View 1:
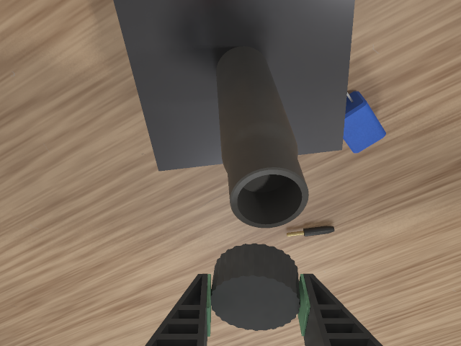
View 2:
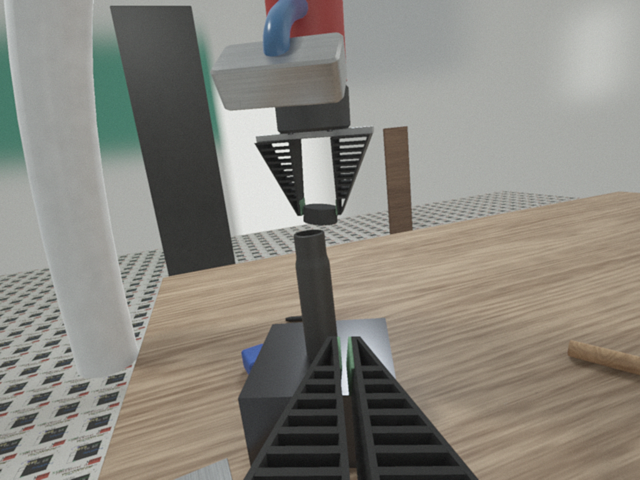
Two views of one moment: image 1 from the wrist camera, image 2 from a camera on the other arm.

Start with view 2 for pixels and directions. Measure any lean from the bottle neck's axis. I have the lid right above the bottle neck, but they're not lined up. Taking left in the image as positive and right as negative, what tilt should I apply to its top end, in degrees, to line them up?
8°
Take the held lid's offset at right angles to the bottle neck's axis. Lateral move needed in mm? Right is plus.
-11.5 mm
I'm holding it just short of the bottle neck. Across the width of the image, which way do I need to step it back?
To the left.
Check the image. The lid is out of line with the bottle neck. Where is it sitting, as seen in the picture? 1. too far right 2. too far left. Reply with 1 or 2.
1
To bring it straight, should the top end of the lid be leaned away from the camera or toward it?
Lean it 2 degrees away from the camera.
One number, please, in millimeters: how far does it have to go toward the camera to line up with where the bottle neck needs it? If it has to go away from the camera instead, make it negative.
+32.7 mm
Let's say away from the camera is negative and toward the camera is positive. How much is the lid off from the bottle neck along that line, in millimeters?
-32.7 mm
